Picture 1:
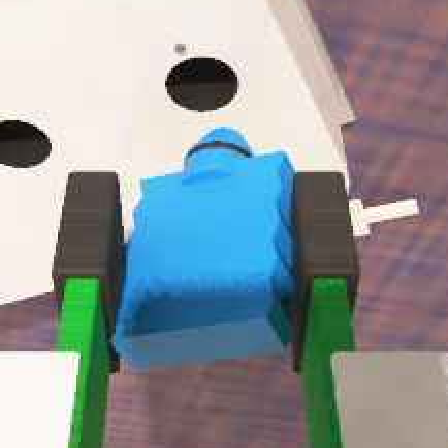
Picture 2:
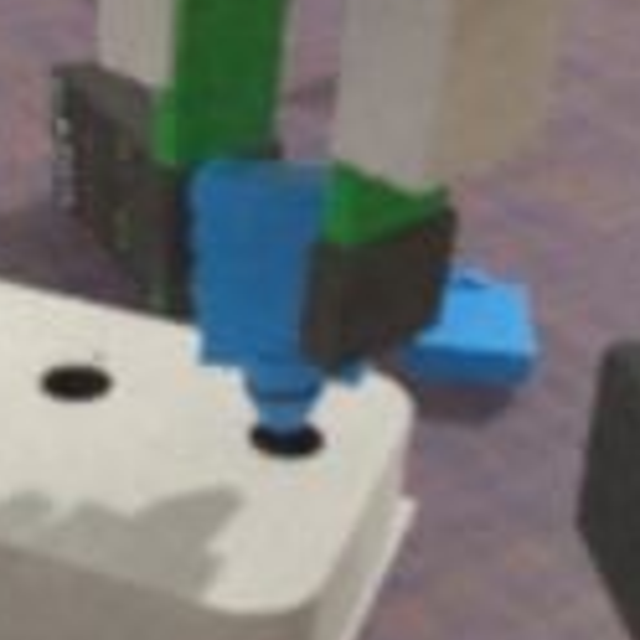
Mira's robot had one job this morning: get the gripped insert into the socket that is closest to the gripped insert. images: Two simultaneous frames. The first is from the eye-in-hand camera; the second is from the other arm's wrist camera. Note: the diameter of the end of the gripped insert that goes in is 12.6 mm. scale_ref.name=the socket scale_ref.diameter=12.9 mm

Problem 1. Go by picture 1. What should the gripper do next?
Tilt the gripped insert's rear end 7 degrees to the right, pivoting on its tip. Move the gripped insert 3.9 mm to the left and 5.8 mm toward the viewer. Then slide it straight in.
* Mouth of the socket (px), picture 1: (202, 85)
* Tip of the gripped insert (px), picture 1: (225, 141)
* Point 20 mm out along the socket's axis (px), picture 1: (201, 170)
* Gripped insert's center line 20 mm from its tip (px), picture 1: (211, 233)
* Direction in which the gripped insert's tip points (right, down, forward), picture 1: [0.12, -0.65, 0.75]
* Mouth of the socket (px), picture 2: (286, 437)
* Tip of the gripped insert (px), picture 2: (284, 419)
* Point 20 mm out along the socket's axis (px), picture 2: (296, 329)
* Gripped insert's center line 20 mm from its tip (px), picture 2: (283, 299)
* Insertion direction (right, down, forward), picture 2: [-0.04, 0.83, 0.55]
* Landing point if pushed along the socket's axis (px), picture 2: (280, 462)
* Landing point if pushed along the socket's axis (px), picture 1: (224, 108)
